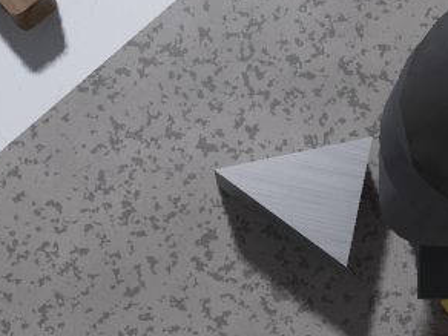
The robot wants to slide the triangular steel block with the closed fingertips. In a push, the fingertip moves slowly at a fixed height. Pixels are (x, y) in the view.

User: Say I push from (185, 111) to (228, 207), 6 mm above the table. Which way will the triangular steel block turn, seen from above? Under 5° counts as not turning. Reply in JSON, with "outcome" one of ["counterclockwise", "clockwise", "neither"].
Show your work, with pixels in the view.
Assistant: In the view, it goes mostly down.
The center of mass is at (308, 197). Projected to the push's height, it's at (307, 201).
The push's line passes left of the center of mass.
Pushing down, left of the center of mass, turns it counterclockwise.
Answer: {"outcome": "counterclockwise"}
